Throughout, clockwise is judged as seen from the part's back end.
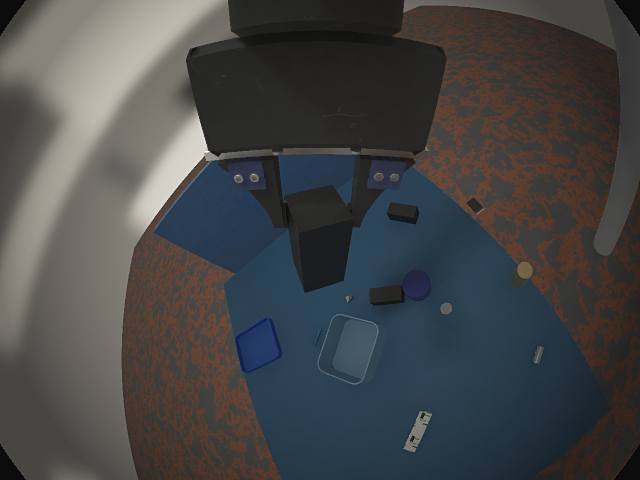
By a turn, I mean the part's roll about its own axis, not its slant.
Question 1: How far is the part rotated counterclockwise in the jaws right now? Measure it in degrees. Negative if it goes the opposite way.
19

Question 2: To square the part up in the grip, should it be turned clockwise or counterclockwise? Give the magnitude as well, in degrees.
19° clockwise
